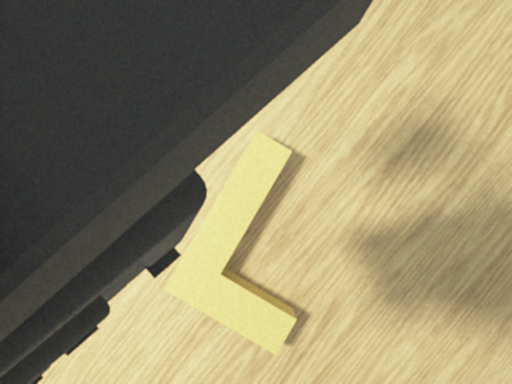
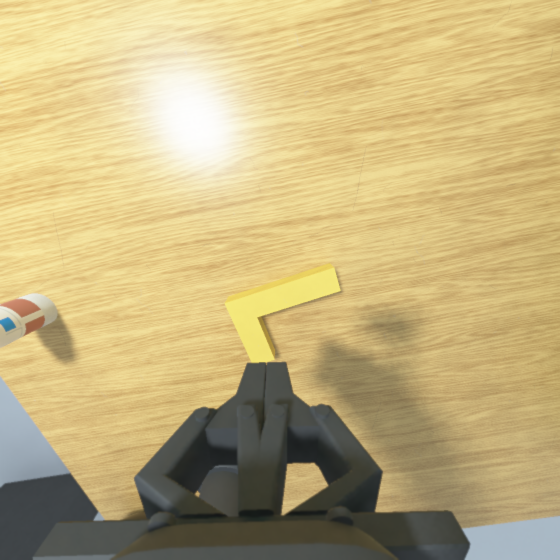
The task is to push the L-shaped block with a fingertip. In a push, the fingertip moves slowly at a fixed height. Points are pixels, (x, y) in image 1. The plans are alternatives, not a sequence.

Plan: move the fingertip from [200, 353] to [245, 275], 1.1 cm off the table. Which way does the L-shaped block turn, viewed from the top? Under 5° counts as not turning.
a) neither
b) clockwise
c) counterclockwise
c

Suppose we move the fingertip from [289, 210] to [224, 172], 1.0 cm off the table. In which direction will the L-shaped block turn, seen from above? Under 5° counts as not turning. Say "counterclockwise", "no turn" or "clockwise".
counterclockwise
